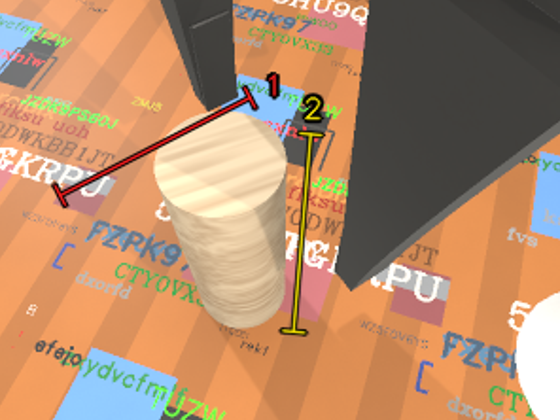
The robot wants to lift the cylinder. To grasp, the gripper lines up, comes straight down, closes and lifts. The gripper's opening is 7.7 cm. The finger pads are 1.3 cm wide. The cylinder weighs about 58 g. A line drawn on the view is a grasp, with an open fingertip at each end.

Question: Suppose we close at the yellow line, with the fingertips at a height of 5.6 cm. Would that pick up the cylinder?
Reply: No
